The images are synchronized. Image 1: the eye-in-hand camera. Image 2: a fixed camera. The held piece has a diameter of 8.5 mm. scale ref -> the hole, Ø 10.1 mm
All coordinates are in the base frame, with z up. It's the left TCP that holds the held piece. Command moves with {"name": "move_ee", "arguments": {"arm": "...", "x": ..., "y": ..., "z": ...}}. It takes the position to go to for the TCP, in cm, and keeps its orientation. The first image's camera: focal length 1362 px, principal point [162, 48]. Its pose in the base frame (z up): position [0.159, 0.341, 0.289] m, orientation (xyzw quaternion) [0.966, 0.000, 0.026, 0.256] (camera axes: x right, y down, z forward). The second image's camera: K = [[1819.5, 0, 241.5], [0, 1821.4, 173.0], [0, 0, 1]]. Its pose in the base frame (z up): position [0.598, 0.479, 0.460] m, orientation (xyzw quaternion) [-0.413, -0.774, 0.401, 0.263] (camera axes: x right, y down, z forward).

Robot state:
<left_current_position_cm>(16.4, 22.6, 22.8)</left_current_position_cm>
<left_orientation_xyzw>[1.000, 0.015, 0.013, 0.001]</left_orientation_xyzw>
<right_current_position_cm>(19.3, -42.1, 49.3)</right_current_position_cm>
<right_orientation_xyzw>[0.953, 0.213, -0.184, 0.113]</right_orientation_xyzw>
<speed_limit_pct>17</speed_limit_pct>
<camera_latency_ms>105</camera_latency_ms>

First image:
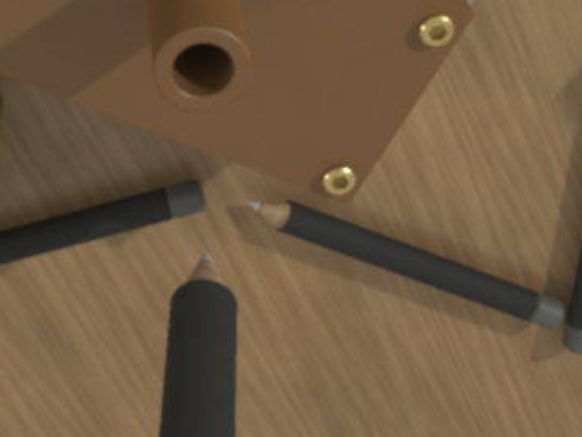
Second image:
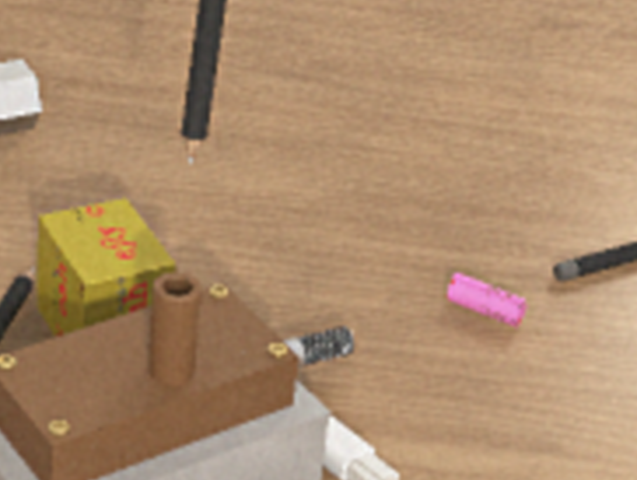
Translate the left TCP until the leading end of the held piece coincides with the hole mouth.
{"name": "move_ee", "arguments": {"arm": "left", "x": 16.7, "y": 22.7, "z": 18.1}}
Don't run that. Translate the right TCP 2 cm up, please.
{"name": "move_ee", "arguments": {"arm": "right", "x": 19.3, "y": -42.1, "z": 51.3}}
